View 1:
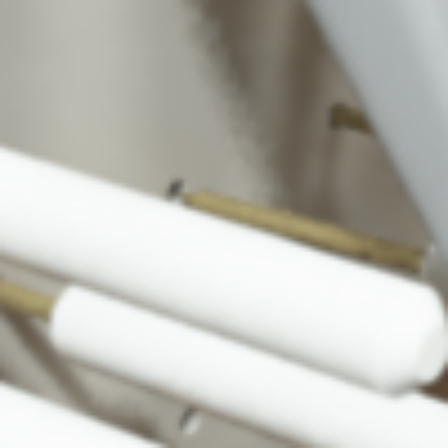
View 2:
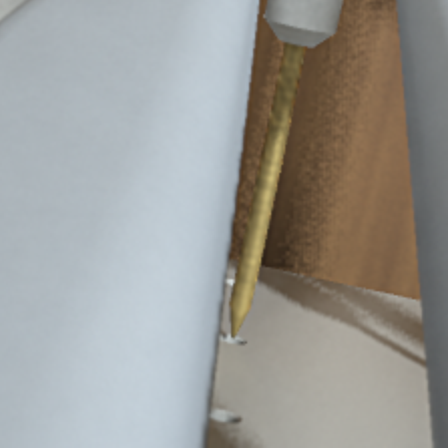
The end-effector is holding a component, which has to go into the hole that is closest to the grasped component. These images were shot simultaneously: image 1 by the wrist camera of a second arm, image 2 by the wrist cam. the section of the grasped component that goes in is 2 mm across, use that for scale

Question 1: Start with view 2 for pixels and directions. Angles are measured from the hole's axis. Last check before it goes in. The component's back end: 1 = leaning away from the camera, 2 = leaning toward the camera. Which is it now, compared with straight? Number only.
2
